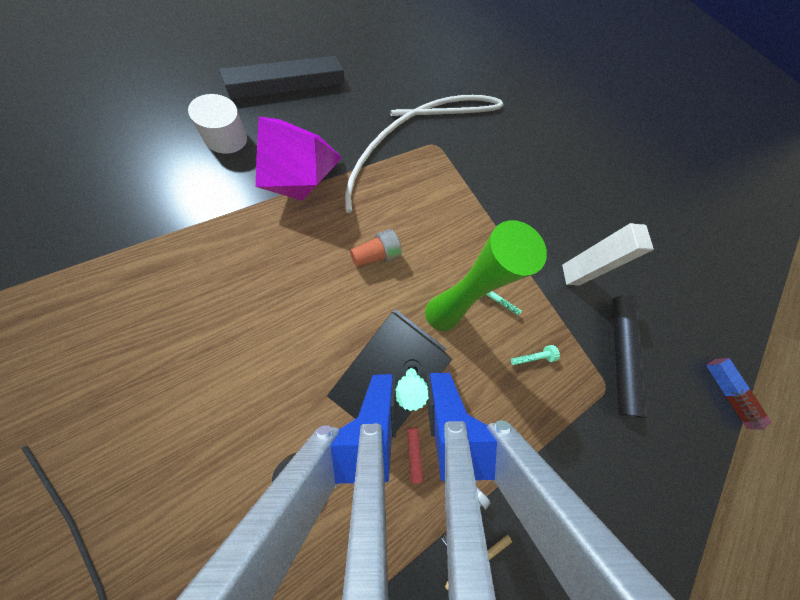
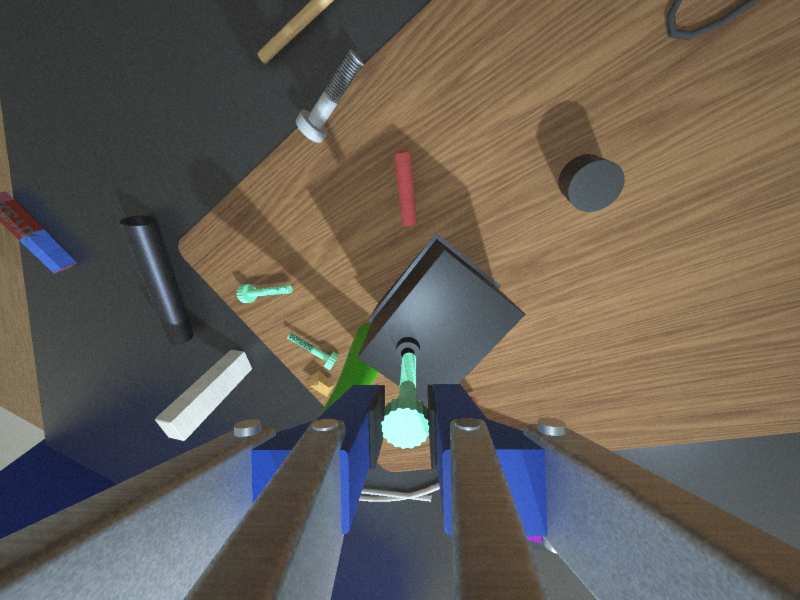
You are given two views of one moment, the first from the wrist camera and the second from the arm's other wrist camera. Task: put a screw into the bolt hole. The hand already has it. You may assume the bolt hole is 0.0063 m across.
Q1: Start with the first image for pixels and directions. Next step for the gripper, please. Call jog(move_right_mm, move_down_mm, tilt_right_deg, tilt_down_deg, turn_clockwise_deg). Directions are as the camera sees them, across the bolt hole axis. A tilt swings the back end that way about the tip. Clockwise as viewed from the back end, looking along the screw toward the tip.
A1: jog(0.8, -0.8, 0, 0, 0)
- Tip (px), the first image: (411, 373)
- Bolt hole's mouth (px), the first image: (412, 370)
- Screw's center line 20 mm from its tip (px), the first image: (411, 381)
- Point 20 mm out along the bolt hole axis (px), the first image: (413, 377)
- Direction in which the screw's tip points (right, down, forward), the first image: [0.01, 0.04, 1.00]
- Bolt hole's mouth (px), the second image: (407, 353)
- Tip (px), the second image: (409, 358)
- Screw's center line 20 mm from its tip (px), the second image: (407, 384)
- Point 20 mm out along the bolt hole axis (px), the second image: (406, 377)
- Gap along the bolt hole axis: 6 mm
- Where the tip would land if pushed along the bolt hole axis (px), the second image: (409, 352)
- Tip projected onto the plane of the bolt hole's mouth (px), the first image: (411, 371)
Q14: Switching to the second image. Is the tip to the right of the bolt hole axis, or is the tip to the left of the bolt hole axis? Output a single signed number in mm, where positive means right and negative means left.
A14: 1
